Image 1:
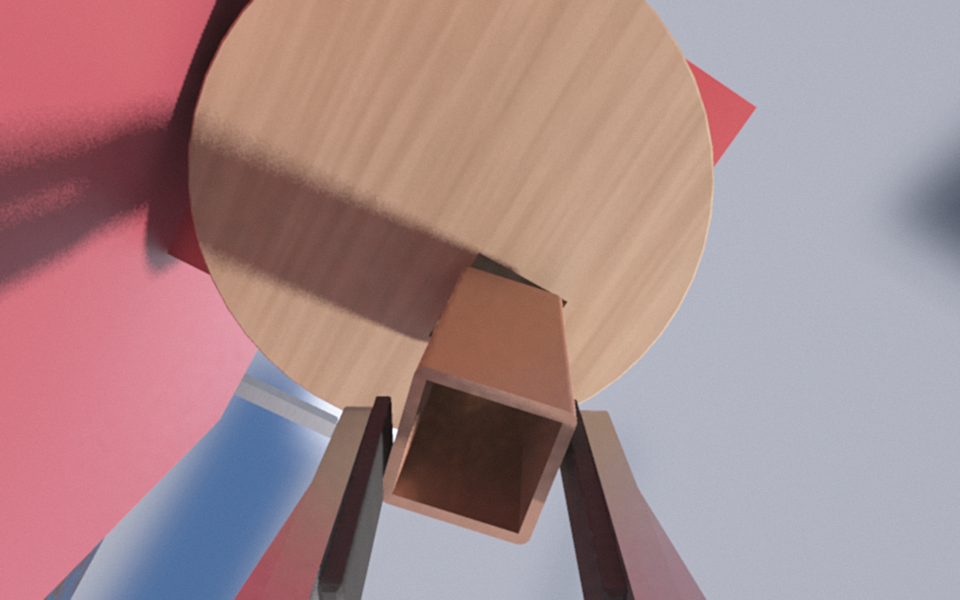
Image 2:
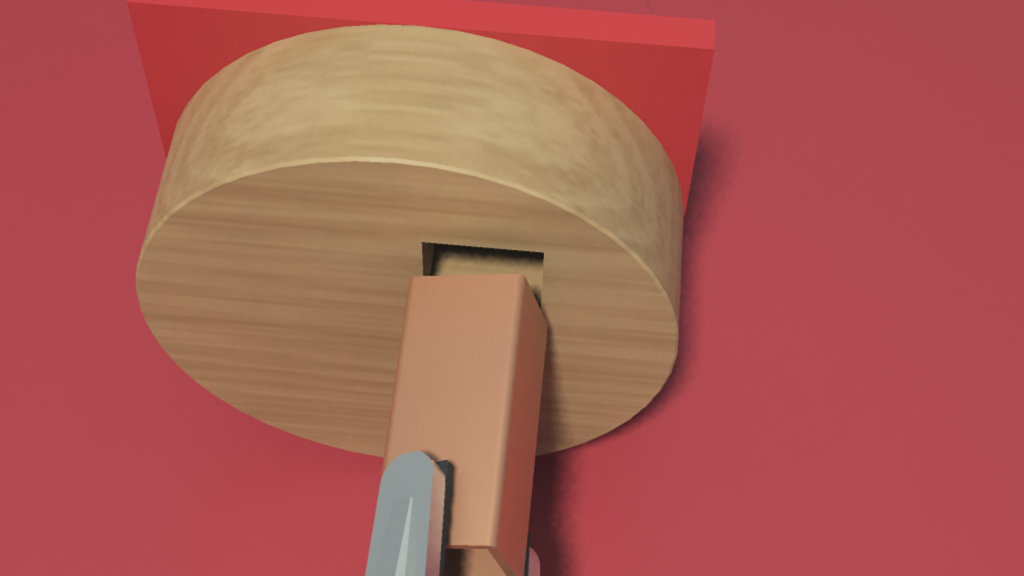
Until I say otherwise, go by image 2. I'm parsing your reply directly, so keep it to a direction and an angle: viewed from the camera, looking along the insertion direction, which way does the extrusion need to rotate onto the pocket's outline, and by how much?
clockwise 14°
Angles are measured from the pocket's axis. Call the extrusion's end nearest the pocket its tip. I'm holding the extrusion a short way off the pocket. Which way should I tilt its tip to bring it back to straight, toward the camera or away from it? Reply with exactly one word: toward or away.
away
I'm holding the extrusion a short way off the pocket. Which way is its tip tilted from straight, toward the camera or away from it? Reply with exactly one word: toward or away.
toward
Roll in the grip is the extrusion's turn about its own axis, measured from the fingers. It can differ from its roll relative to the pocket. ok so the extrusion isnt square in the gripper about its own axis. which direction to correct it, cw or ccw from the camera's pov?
ccw
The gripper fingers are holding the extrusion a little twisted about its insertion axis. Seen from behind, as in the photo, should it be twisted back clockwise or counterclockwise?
Counterclockwise
